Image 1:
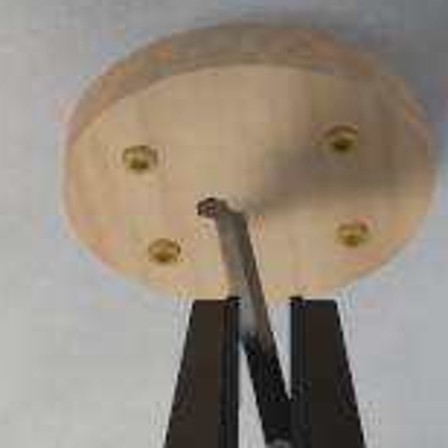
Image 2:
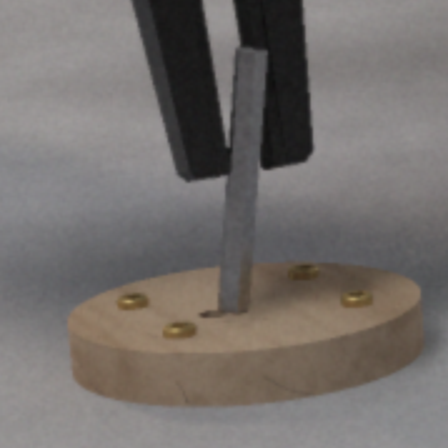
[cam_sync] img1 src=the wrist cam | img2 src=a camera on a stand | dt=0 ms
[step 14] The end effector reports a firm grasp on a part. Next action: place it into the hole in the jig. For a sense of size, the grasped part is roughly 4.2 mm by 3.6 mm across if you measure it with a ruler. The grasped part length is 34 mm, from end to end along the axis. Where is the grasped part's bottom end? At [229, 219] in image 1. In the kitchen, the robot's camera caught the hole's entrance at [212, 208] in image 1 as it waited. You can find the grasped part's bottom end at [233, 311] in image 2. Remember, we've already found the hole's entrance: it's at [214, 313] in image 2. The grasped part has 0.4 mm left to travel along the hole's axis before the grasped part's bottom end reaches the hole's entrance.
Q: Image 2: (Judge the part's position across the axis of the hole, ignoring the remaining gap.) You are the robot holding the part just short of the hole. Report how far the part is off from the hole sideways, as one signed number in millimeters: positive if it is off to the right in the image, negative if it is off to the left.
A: +2.4 mm

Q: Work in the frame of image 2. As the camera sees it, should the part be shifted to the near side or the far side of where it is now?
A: the far side

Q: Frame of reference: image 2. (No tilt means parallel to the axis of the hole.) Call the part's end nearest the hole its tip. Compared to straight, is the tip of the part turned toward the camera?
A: Yes

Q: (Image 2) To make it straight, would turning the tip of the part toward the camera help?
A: No

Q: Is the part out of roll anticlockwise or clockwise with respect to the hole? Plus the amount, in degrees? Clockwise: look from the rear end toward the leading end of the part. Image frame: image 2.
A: Hard to tell from this view: somewhere between 24° clockwise and 7° anticlockwise. I'd look again from closer, or from another side.
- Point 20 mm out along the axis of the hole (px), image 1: [213, 344]
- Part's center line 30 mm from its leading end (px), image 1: [276, 423]
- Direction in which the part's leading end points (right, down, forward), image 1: [-0.19, -0.68, 0.71]
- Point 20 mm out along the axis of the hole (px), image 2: [201, 159]
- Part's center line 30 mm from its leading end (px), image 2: [249, 76]
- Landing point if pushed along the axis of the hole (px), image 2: [233, 314]
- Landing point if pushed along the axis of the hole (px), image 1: [229, 216]
